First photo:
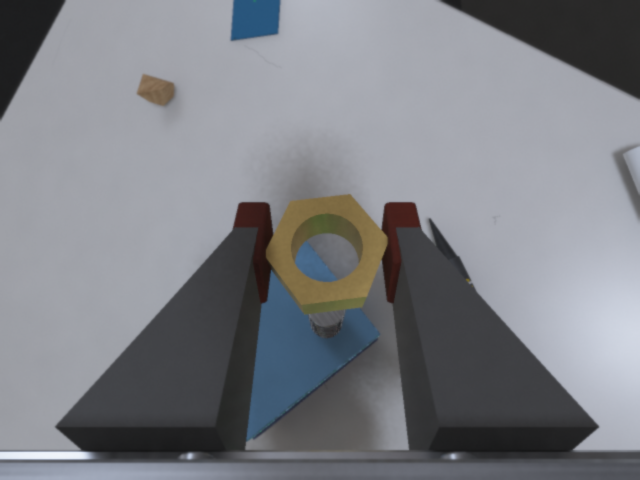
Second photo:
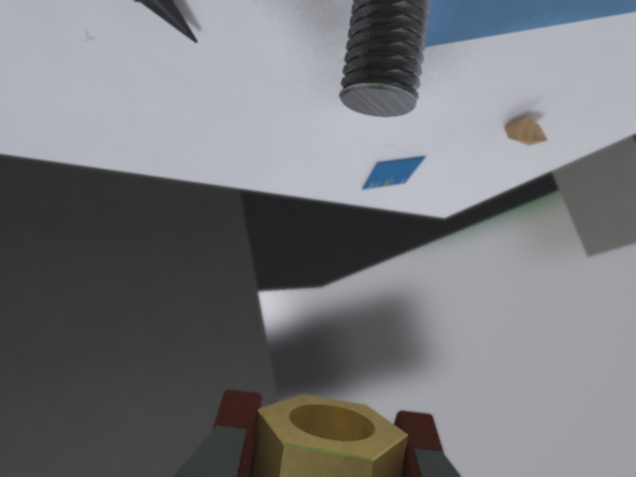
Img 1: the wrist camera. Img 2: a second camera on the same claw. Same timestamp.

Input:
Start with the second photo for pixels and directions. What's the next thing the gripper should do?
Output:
It's lined up and straight, so slide it straight on.
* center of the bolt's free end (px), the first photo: (326, 307)
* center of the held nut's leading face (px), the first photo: (326, 263)
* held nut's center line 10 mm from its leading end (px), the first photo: (326, 251)
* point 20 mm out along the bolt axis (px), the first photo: (326, 297)
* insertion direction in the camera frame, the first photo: [0.00, 0.34, 0.94]
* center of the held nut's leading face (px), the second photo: (331, 420)
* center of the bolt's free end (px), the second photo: (377, 104)
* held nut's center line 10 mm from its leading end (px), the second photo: (324, 473)
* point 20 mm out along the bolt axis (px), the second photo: (363, 202)
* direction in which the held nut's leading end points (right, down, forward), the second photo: [0.14, -0.99, 0.05]
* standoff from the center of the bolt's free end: 63.2 mm
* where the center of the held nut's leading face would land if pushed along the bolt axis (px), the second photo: (376, 104)
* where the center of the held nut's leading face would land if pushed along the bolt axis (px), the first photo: (327, 307)
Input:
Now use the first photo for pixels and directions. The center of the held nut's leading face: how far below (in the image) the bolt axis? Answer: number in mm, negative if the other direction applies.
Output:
-0.1
